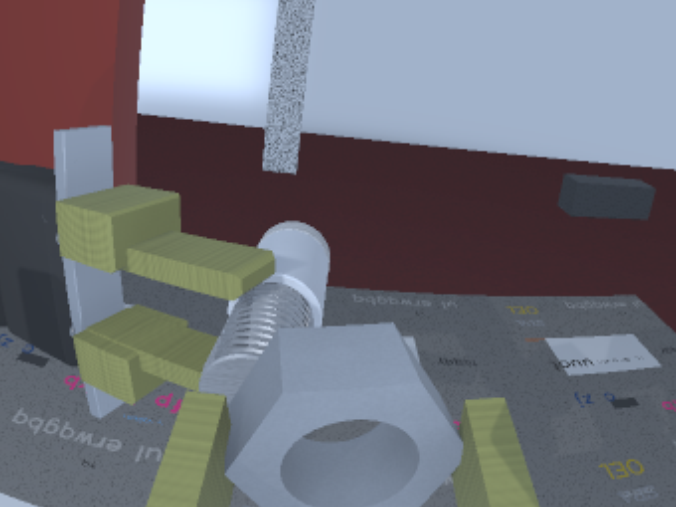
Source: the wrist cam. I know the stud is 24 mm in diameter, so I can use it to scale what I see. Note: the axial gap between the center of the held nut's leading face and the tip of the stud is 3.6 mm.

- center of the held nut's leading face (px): [335, 401]

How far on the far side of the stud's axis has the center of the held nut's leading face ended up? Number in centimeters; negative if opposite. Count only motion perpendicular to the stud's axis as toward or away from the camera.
-0.65
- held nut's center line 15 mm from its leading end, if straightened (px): [333, 445]
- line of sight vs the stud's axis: 37.1°
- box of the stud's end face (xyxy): [200, 358, 297, 436]
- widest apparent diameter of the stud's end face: 99 px
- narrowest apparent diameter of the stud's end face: 75 px
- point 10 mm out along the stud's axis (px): [240, 425]
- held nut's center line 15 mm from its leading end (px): [346, 449]

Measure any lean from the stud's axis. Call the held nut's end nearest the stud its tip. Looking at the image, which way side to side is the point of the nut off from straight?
Left

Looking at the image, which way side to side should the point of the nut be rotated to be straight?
Right
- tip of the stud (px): [248, 399]
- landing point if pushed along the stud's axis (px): [335, 391]
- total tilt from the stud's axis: 9.8°
